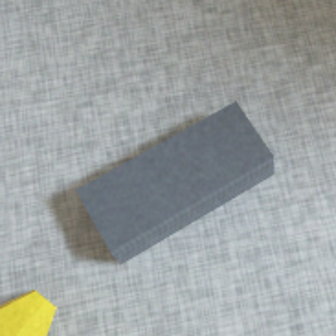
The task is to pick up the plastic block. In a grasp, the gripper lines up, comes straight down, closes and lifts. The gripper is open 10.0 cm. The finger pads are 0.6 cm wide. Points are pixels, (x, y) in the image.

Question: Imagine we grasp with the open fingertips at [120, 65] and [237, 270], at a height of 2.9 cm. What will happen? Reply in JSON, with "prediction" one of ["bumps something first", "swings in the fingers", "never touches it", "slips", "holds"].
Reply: {"prediction": "never touches it"}
